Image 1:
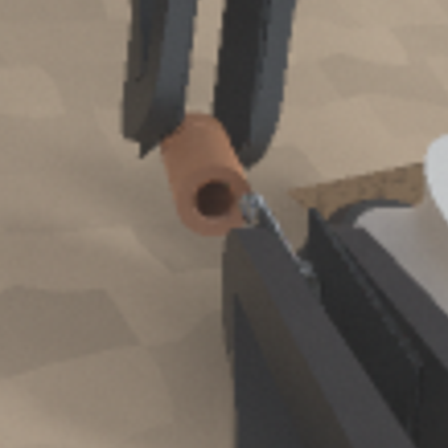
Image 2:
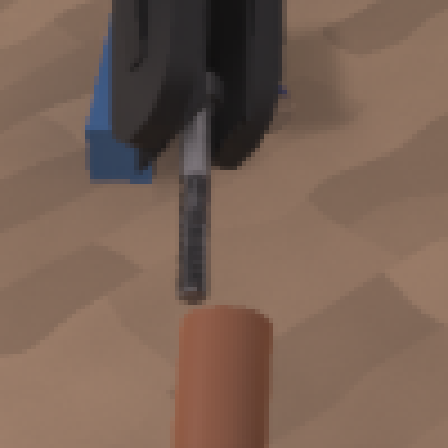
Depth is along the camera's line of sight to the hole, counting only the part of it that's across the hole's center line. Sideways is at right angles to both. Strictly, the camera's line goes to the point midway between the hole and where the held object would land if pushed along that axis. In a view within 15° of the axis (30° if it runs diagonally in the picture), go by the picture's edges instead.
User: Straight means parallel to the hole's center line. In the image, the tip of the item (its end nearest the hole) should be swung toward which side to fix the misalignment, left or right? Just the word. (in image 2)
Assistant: left
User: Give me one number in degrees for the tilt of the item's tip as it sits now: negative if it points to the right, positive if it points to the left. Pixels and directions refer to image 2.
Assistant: -2°
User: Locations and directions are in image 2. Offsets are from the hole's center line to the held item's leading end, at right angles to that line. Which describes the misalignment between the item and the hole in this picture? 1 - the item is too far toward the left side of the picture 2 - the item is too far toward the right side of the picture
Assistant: 1
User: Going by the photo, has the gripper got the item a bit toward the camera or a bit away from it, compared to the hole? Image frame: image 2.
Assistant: A bit toward the camera, 1.9 mm.
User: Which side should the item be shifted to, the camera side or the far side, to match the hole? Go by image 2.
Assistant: The far side, 1.9 mm.
